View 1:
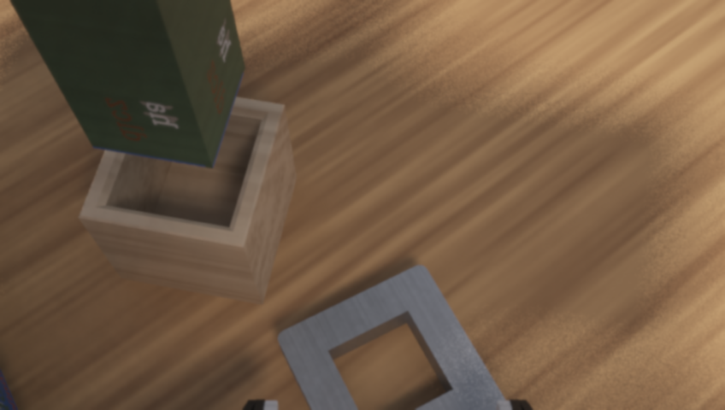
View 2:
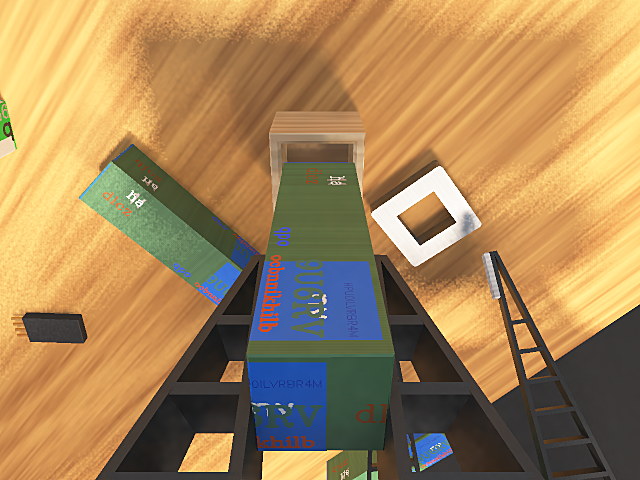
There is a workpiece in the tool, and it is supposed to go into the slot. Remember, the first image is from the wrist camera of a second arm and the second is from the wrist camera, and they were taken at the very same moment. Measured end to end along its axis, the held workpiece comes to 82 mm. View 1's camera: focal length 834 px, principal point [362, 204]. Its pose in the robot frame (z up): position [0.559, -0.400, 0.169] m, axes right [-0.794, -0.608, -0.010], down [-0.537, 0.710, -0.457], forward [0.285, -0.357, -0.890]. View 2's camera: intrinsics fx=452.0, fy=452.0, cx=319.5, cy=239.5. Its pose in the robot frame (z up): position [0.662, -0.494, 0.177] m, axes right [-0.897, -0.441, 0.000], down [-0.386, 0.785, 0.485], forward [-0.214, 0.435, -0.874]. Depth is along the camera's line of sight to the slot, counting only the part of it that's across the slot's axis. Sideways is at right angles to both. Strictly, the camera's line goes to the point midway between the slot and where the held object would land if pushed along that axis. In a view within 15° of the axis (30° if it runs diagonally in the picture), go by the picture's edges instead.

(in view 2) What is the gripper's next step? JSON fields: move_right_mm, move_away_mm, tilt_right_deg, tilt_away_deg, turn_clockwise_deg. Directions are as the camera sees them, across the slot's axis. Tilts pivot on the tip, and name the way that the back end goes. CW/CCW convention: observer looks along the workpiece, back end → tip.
{"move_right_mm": -0.7, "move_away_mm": 1.0, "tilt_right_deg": 0, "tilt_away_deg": 0, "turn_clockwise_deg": 0}
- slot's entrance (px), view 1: [184, 158]
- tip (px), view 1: [171, 107]
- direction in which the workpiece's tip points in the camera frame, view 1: [0.01, 0.46, 0.89]
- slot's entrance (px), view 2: [317, 178]
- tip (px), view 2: [319, 194]
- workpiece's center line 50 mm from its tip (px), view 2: [319, 286]
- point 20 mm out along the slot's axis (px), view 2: [317, 202]
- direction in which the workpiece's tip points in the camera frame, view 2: [0.00, -0.48, 0.87]
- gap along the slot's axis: 16 mm
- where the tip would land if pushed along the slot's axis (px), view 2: [319, 176]
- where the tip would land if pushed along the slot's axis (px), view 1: [189, 154]
